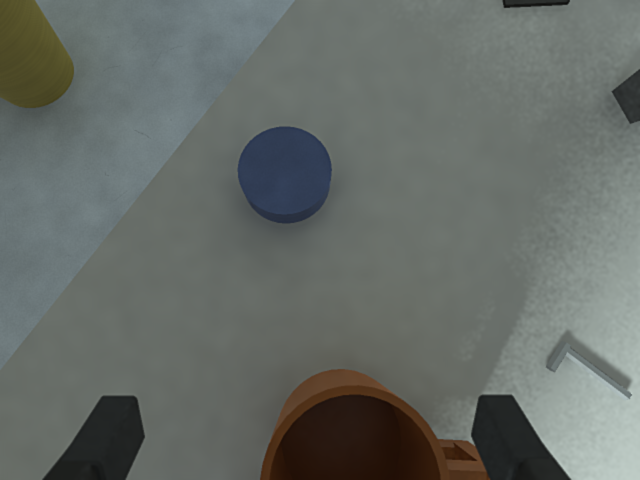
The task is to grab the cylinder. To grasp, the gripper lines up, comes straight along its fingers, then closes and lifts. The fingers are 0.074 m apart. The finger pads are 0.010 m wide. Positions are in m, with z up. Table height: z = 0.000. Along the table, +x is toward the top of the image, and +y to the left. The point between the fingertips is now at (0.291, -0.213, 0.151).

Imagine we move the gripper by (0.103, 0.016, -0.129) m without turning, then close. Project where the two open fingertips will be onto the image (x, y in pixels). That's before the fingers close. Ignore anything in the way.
(219, 184) and (345, 185)

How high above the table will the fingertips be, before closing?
0.022 m

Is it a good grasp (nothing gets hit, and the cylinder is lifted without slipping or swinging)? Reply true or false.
false

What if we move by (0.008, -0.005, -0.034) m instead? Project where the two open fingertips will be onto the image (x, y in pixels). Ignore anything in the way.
(205, 365) and (444, 365)

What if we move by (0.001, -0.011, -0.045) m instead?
(229, 384) and (451, 383)

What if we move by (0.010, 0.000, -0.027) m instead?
(182, 360) and (435, 360)

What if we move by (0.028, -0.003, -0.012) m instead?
(180, 292) and (458, 293)

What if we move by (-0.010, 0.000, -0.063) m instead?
(208, 410) and (409, 410)

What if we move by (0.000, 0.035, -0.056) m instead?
(106, 385) and (315, 384)

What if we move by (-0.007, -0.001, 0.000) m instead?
(142, 449) and (479, 447)

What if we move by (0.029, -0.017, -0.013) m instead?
(236, 291) and (507, 292)
